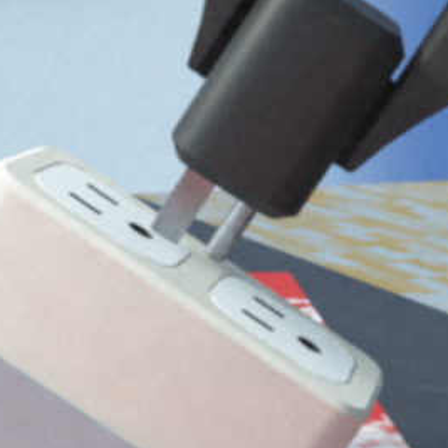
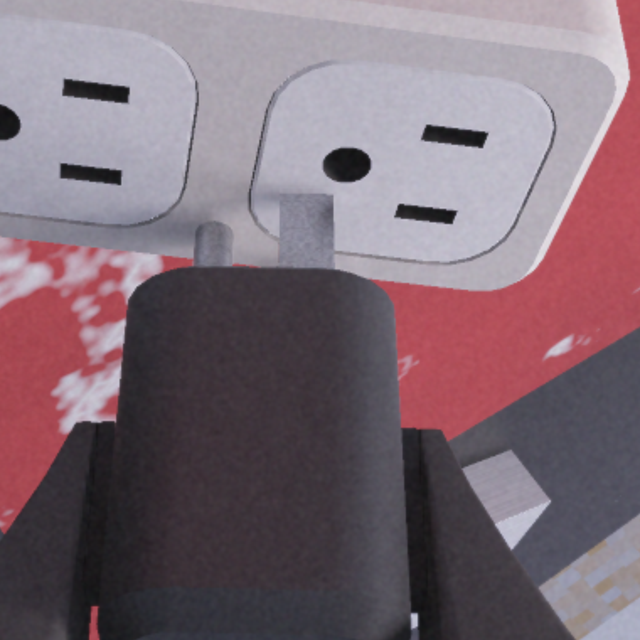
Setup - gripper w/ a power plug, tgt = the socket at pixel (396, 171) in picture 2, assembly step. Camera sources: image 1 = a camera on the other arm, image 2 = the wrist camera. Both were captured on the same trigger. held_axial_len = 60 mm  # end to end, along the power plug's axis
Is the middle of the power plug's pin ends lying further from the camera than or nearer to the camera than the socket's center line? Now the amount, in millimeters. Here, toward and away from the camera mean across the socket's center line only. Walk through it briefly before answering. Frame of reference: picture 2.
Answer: Picture 2: tip at (262, 232), socket at (396, 171)
Picture 1: tip at (188, 241), socket at (115, 213)
Let g be the gap along the axis, d the offset away from picture 2's camera, and s the offset to the right in picture 2
s ≈ -16.1 mm
In picture 2 it looks 6.1 mm out along the axis: 0.71 g + 0.7 d + 0.05 s = 6.1
In picture 1 it looks 3.1 mm out along the axis: 0.96 g + 0.26 d - 0.02 s = 3.1
Solving: g = 0.3 mm, d = 9.6 mm
Final answer: 9.6 mm further
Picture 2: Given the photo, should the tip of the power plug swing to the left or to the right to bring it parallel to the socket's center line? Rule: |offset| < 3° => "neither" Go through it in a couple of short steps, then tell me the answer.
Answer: Tip at (262, 232)
50 mm back along its center line: (254, 593)
If it were straight, that would be at (254, 598)
The difference has a component of 1.2 px to the right
At about 9.81 px/mm, that's 1.2 / 9.81 = 0.1 mm
Its back end leans asin(0.1 / 50) = 0° that way
Final answer: neither
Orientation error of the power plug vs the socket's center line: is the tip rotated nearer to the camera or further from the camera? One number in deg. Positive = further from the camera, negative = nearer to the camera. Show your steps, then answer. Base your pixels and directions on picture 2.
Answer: If it were straight, the power plug would be seen about 47° from end-on
It's seen about 46° from end-on
Its back end leans 47 - 46 = 1° nearer to the camera, so its tip points further from the camera
Final answer: 1
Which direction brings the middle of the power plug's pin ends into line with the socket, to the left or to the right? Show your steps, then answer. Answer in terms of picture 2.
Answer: Tip at (262, 232), socket at (396, 171)
Gap along the axis ≈ 0.3 mm
Pushed straight in, it lands at (262, 230)
Its miss has a component of 134.9 px to the left
Scale that way ≈ 8.4 px/mm
Offset = 134.9 / 8.4 = 16.1 mm
Final answer: Right
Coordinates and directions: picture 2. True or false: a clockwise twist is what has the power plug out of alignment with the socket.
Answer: False
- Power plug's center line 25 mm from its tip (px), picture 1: (254, 142)
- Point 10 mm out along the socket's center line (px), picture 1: (142, 172)
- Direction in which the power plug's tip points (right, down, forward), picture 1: [-0.57, 0.79, 0.22]
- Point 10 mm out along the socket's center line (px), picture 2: (400, 235)
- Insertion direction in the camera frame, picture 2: [0.03, -0.84, 0.55]
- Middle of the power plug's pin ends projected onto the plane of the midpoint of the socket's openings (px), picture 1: (187, 242)
